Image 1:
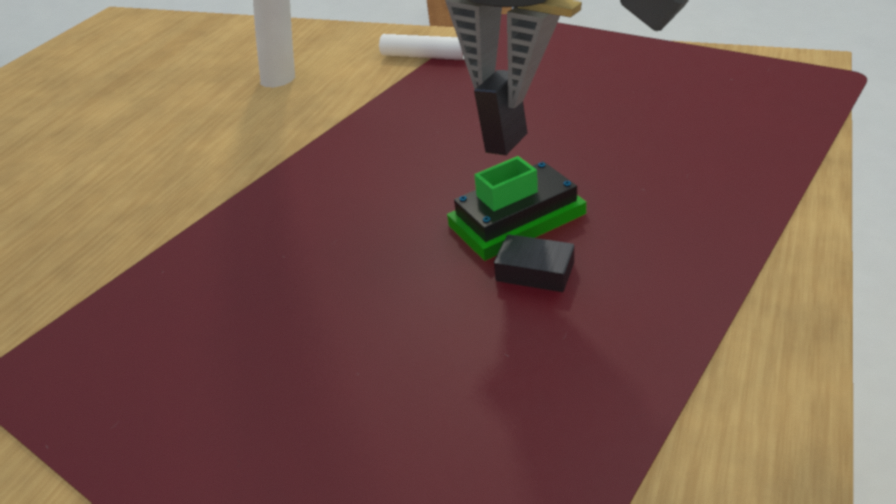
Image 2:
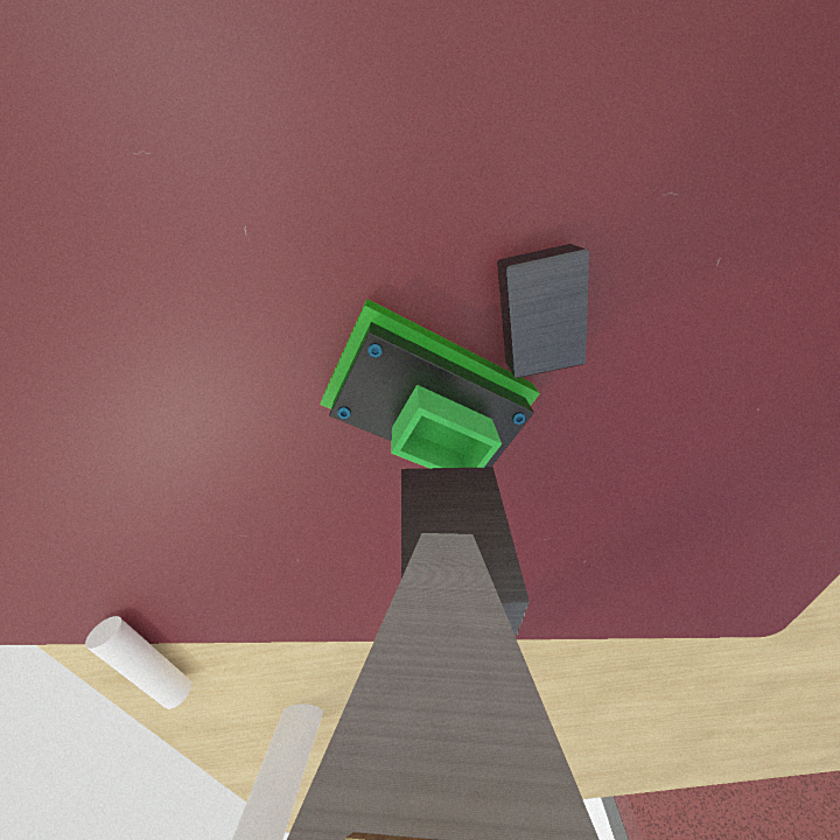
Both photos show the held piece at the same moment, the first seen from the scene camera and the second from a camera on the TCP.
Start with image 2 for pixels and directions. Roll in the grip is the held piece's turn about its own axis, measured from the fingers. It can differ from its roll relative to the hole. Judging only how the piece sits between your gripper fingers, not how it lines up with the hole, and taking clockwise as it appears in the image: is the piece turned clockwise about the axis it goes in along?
Yes
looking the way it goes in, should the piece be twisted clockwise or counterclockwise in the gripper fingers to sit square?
counterclockwise
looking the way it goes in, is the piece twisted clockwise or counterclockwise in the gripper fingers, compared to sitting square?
clockwise
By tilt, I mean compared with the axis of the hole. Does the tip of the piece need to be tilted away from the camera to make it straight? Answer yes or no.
yes
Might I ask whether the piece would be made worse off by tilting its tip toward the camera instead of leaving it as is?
Yes
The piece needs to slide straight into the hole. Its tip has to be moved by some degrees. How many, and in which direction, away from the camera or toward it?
6 degrees, away from the camera.
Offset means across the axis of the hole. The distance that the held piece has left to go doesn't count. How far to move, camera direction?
2 mm away from the camera.
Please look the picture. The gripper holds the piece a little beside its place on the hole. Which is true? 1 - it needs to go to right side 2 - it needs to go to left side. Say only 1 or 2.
1
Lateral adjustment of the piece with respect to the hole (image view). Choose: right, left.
Right
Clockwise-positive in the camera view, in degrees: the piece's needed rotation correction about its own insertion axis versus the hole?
28°
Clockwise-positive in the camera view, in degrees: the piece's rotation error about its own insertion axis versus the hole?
-28°
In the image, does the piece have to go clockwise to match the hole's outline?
Yes.
